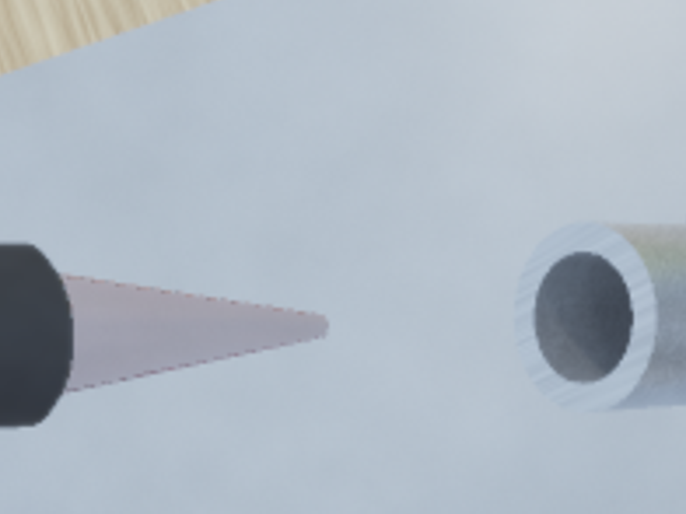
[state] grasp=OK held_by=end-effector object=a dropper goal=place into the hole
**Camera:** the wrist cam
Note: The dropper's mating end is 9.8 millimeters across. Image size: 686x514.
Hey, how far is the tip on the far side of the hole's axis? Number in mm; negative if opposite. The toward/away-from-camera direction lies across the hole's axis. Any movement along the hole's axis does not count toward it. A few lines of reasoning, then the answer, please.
Tip at [321, 326], hole at [581, 317]
Gap along the axis ≈ 22.7 mm
Pushed straight in, it lands at [515, 320]
Its miss has a component of 66.5 px to the far side
Scale that way ≈ 8.1 px/mm
Offset = 66.5 / 8.1 = 8.2 mm
Answer: +8.2

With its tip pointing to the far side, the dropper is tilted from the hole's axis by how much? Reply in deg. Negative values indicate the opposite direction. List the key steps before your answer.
Tip at [321, 326]
30 mm back along its center line: [6, 335]
If it were straight, that would be at [6, 335]
The difference has a component of 0.0 px to the far side
At about 6.2 px/mm, that's 0.0 / 6.2 = 0.0 mm
Its back end leans asin(0.0 / 30) = 0° that way
Answer: 0

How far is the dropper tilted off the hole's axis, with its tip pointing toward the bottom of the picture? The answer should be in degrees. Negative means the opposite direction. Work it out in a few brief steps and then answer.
Tip at [321, 326]
30 mm back along its center line: [6, 335]
If it were straight, that would be at [6, 335]
The difference has a component of 0.0 px toward the top of the picture
At about 13.34 px/mm, that's 0.0 / 13.34 = 0.0 mm
Its back end leans asin(0.0 / 30) = 0° that way
Answer: 0
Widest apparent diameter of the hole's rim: 132 px
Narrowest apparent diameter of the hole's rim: 99 px
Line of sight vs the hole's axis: 43 degrees
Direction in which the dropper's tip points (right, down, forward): [0.83, -0.04, 0.56]
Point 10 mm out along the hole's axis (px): [499, 320]
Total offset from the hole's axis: 8.2 mm
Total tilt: 0 degrees
